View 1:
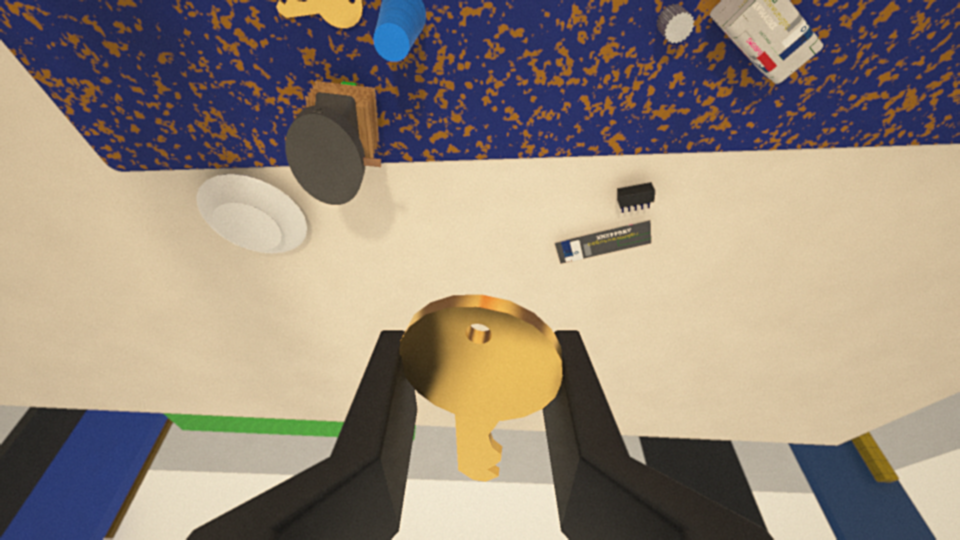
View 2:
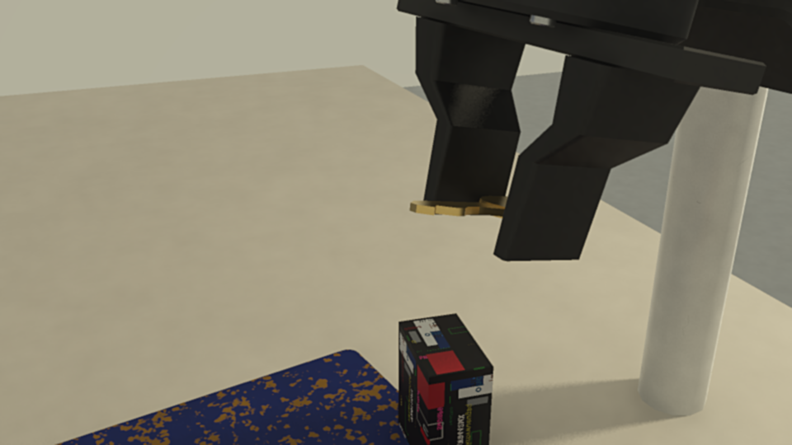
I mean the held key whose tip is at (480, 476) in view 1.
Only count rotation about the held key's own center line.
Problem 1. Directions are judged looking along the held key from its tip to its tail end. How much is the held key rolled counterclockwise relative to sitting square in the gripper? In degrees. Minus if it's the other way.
+9
